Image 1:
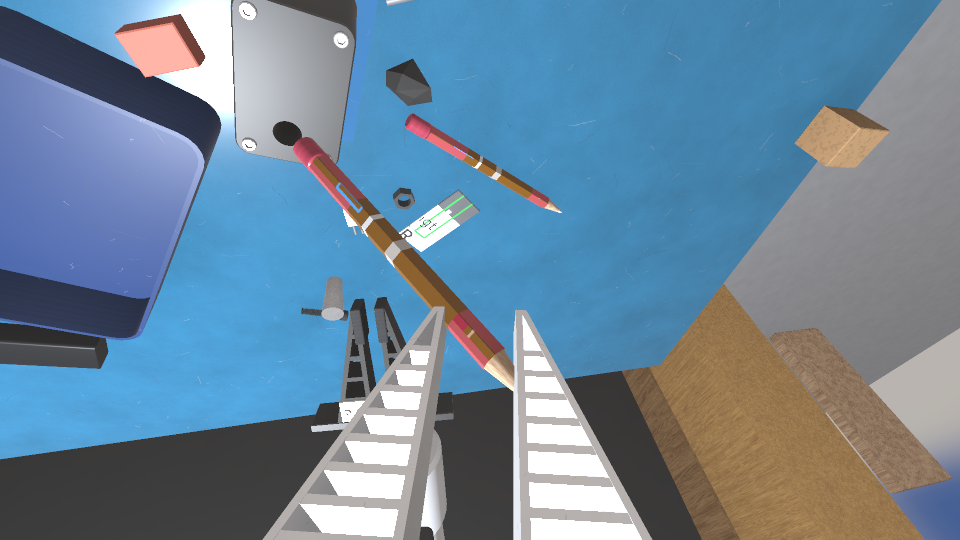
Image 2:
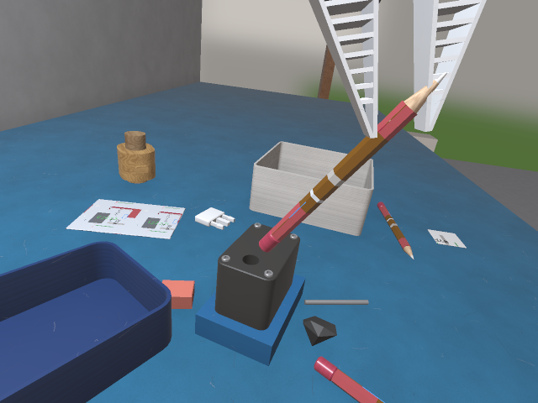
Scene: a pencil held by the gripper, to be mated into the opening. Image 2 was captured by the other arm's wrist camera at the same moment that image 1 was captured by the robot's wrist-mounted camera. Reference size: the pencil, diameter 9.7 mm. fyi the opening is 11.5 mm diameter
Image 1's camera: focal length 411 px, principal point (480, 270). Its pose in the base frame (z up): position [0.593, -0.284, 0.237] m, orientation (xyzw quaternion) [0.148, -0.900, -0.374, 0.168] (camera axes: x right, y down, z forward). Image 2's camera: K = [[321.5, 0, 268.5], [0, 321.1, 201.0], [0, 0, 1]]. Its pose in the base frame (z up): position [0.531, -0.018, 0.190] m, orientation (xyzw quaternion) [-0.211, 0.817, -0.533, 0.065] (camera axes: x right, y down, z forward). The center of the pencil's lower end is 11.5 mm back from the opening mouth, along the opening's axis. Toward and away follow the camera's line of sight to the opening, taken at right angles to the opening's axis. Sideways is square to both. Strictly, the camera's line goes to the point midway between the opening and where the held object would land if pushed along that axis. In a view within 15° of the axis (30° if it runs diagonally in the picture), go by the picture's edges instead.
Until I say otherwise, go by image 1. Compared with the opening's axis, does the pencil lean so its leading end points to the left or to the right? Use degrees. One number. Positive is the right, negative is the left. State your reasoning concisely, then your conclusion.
Leading end at (303, 146)
50 mm back along its center line: (370, 221)
If it were straight, that would be at (289, 225)
The difference has a component of 79.6 px to the right
At about 3.04 px/mm, that's 79.6 / 3.04 = 26.2 mm
Its back end leans asin(26.2 / 50) = 32° that way, so its leading end points to the left
Final answer: -32
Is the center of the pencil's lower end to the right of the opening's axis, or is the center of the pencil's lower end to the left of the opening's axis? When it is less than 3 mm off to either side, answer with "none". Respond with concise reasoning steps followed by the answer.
Leading end at (303, 146), opening at (287, 133)
Gap along the axis ≈ 11.5 mm
Pushed straight in, it lands at (306, 132)
Its miss has a component of 17.9 px to the right
Scale that way ≈ 2.62 px/mm
Offset = 17.9 / 2.62 = 6.8 mm
Final answer: Right
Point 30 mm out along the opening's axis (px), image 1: (278, 173)
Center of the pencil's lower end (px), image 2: (263, 246)
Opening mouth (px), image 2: (250, 259)
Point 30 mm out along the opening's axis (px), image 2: (255, 220)
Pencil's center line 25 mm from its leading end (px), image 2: (287, 224)
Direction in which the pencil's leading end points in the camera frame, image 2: [-0.59, 0.63, 0.50]
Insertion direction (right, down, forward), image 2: [-0.12, 0.90, 0.42]
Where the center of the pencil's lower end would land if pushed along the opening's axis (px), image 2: (262, 261)
